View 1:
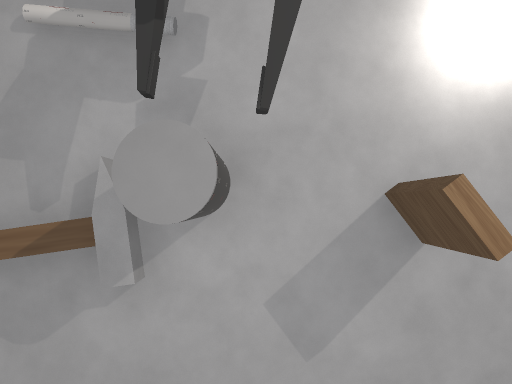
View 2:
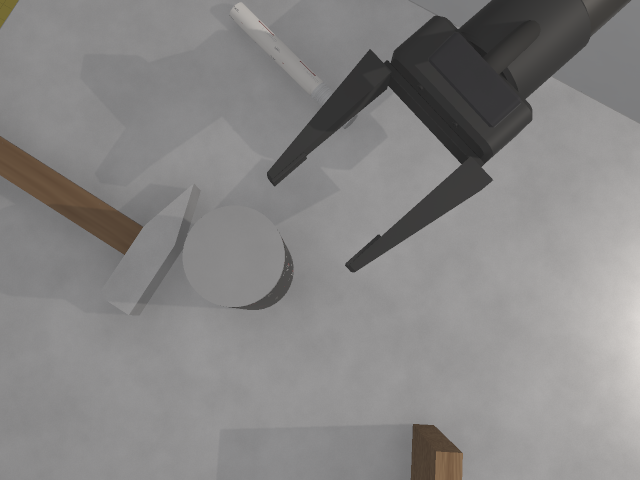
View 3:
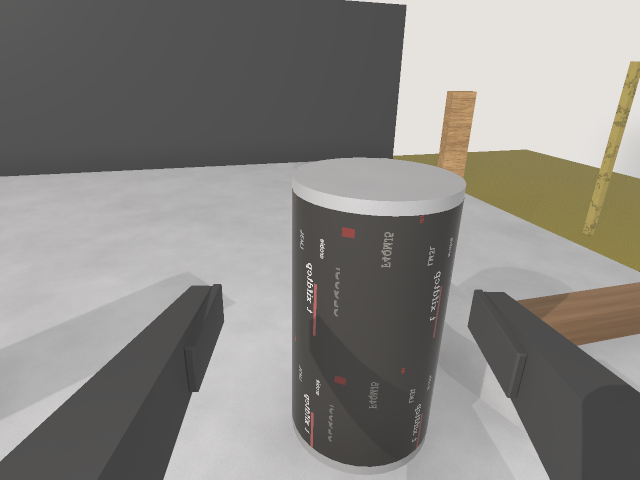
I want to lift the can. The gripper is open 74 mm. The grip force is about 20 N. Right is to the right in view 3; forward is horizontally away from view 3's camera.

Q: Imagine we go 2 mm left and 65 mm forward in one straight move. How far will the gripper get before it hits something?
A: About 30 mm
